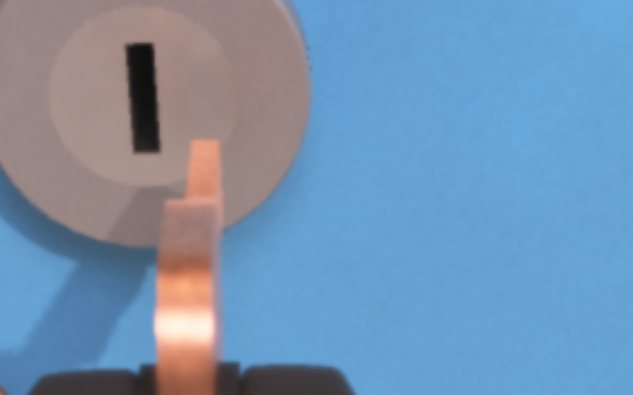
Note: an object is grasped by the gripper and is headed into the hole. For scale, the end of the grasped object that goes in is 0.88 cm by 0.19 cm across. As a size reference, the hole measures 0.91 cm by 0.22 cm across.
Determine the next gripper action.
Swing the object's rear end 3° further from the camera, pivoting on its tip. Move the object 5.6 mm to the left and 3.8 mm nearer to the camera. Then slide it straight in.

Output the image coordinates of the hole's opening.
[143, 99]

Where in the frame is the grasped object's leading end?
[208, 182]

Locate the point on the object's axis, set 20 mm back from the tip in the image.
[199, 293]

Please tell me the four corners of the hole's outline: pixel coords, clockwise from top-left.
[125, 43], [153, 42], [161, 152], [133, 153]

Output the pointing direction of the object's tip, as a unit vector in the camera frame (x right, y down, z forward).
[0.02, -0.46, 0.89]

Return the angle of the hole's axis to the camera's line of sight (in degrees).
21°

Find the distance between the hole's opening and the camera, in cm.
12.5 cm

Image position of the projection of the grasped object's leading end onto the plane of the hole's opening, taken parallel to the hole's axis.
[209, 151]
